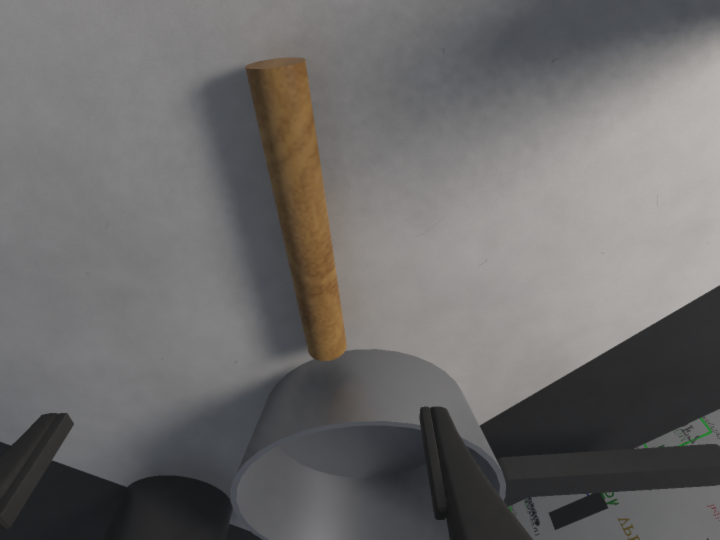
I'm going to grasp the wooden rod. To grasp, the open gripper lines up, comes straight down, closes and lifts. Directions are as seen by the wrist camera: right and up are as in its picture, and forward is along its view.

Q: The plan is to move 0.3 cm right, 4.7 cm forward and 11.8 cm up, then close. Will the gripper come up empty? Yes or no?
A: Yes

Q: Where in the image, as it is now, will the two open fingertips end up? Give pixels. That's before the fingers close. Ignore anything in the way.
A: [167, 48] and [409, 46]

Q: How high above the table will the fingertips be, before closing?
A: 1.3 cm

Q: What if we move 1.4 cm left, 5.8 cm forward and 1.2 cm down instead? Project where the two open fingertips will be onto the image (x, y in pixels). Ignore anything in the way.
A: [136, 397] and [362, 393]

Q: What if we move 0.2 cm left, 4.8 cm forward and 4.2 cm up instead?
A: [157, 256] and [396, 253]

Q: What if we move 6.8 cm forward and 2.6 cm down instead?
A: [183, 422] and [396, 419]

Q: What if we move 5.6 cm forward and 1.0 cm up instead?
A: [170, 339] and [399, 336]

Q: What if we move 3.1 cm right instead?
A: [196, 417] and [542, 411]
